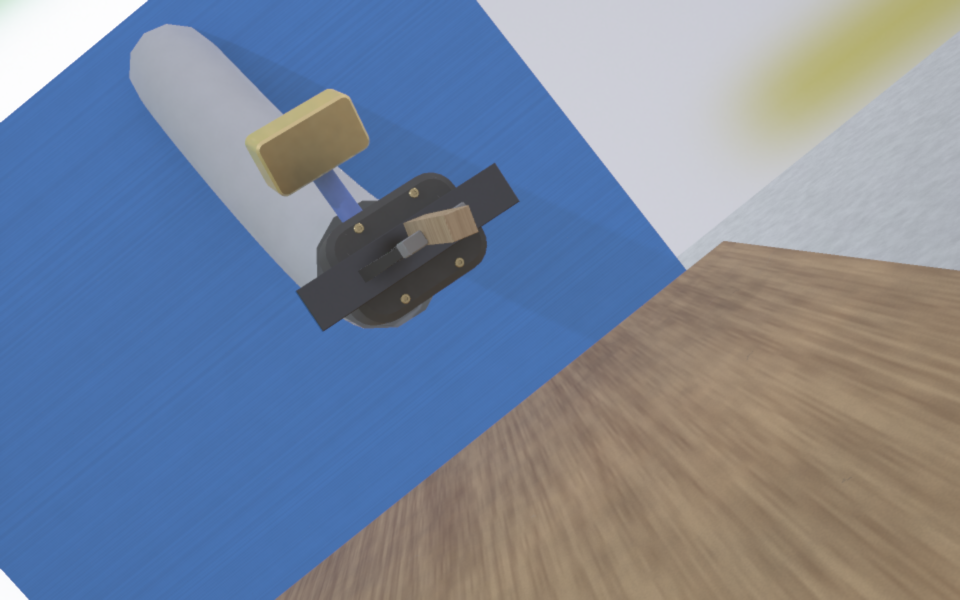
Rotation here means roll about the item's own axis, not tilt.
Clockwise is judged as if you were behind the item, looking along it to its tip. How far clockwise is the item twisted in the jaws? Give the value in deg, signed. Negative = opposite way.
-11
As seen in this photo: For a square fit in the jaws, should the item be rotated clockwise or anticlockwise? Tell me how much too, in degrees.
11° anticlockwise
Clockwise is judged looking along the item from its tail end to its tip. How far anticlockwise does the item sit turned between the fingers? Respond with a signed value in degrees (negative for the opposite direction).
11
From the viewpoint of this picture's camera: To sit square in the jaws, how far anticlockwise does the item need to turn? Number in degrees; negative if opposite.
11
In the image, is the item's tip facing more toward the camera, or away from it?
Toward
